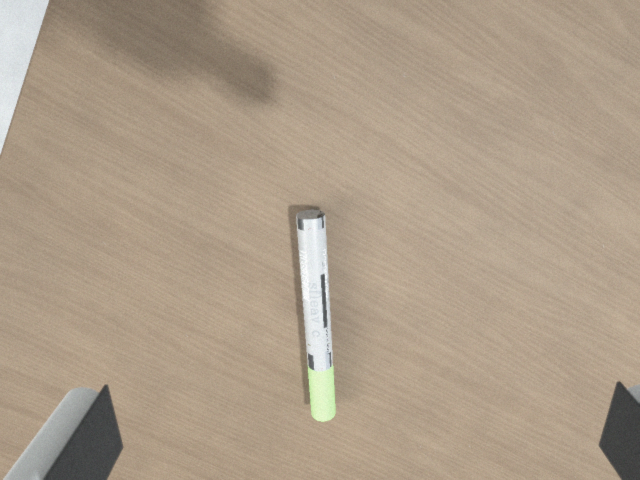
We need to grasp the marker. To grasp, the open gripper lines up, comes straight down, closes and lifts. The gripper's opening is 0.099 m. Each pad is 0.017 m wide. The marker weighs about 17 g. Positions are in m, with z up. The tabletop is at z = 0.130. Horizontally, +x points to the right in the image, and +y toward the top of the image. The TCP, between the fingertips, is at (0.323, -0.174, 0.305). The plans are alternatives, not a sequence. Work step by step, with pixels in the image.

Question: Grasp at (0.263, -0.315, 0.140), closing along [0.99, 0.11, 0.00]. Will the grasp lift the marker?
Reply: Open fingertips: (168, 399) and (318, 388)
Their height above the table: 0.010 m
Way in: a finger hits the marker at (321, 385).
Answer: No

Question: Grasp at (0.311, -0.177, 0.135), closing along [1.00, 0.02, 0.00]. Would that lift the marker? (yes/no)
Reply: Open fingertips: (225, 190) and (407, 187)
Their height above the table: 0.005 m
Way in: clear.
Between the pads: nothing. They close 0.005 m to the side of it.
Answer: no
